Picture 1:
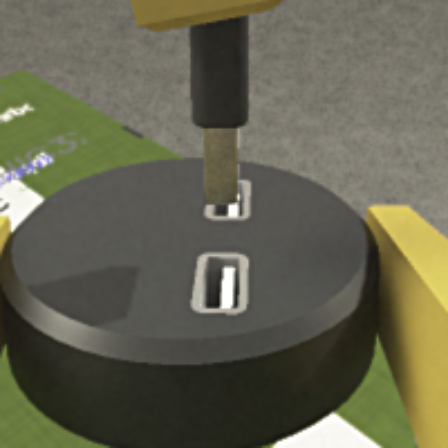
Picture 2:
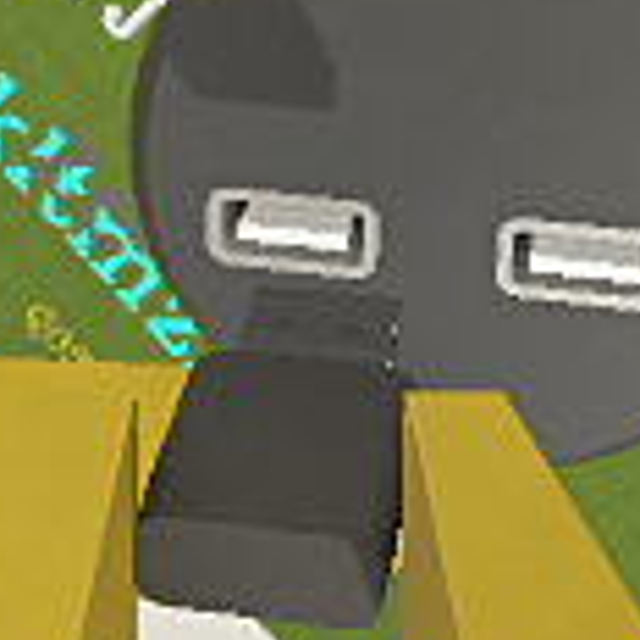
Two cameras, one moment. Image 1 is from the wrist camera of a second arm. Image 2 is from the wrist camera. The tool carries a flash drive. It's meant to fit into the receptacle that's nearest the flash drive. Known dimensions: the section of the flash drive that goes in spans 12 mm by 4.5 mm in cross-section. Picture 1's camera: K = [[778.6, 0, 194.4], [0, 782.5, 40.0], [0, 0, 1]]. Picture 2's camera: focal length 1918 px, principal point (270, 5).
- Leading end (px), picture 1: (222, 186)
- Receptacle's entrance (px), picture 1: (221, 281)
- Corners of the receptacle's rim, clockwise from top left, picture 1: (205, 257), (240, 257), (238, 309), (199, 307)
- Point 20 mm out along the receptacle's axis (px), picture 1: (218, 149)
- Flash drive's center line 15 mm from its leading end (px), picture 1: (221, 86)
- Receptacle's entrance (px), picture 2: (292, 232)
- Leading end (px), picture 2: (328, 313)
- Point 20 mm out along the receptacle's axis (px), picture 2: (247, 358)
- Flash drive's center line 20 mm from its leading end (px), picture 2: (287, 461)
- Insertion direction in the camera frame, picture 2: [0.18, -0.38, 0.91]
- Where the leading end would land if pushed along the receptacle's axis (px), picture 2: (350, 240)
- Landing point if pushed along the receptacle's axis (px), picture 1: (223, 261)

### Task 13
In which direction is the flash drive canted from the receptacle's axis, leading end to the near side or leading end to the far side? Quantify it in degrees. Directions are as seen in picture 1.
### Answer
0°

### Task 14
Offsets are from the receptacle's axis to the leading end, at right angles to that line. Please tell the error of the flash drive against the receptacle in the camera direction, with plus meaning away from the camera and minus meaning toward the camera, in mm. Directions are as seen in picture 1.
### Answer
+5 mm

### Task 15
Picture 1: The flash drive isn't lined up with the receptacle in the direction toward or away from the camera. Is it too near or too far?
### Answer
Too far

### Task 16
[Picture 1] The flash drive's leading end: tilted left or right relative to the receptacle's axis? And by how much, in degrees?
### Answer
0°

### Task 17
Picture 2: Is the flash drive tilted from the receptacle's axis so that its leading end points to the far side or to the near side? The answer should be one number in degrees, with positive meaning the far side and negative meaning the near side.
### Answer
0
